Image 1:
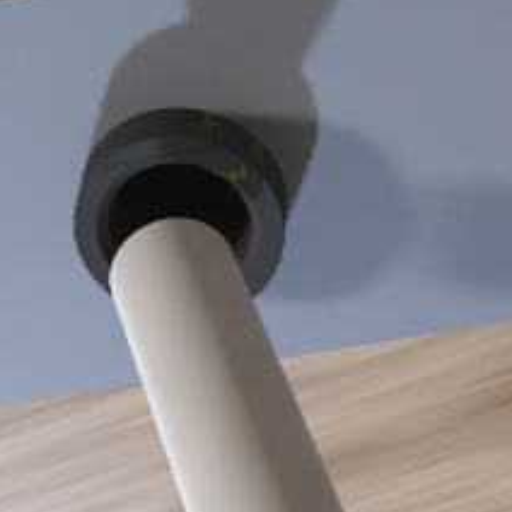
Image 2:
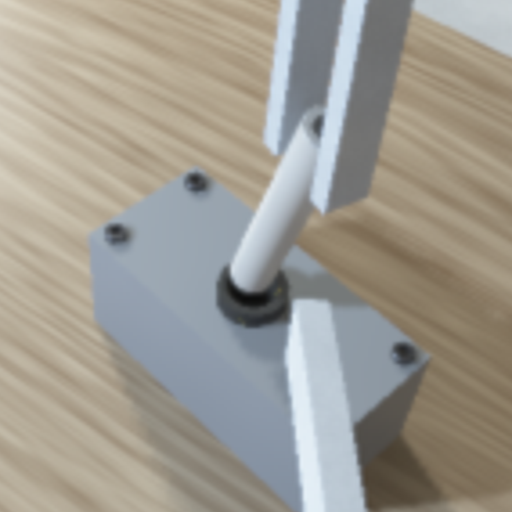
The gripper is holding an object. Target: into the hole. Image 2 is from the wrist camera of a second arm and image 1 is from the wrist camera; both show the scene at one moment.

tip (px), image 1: (172, 274)
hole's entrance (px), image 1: (179, 232)
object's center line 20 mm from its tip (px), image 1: (219, 395)
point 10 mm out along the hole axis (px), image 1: (169, 289)
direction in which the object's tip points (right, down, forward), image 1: [-0.28, -0.60, 0.75]
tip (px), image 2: (252, 272)
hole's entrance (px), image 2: (253, 285)
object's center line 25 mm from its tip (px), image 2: (275, 229)
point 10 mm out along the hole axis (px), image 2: (256, 261)
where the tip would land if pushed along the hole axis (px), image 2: (250, 286)
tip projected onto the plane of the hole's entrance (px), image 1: (178, 239)

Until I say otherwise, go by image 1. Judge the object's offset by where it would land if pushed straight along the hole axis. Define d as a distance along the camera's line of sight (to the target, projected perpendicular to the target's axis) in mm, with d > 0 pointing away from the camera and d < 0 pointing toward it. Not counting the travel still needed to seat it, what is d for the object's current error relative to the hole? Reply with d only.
0.8

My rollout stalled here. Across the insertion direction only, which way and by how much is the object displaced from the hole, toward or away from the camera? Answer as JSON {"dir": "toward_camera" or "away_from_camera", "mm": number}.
{"dir": "away_from_camera", "mm": 0.8}

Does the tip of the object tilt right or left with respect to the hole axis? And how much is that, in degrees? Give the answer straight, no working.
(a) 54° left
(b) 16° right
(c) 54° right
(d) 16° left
d

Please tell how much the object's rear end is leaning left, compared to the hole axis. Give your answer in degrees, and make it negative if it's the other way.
-16
